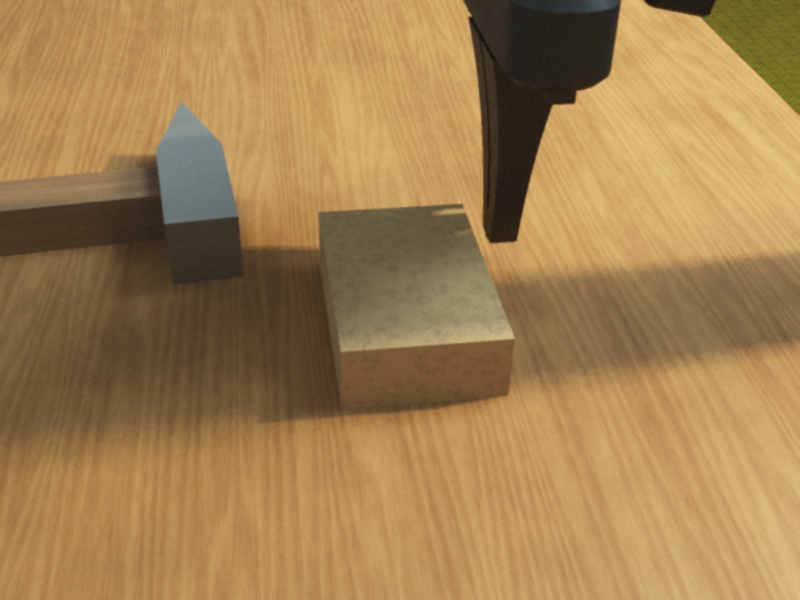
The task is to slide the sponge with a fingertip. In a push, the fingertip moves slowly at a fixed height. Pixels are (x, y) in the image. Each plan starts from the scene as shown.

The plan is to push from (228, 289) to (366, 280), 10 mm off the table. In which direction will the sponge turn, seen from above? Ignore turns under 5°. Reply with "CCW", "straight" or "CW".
CW

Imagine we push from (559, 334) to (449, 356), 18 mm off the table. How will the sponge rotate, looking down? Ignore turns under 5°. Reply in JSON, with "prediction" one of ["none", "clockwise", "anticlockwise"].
{"prediction": "clockwise"}

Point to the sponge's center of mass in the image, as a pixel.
(407, 297)
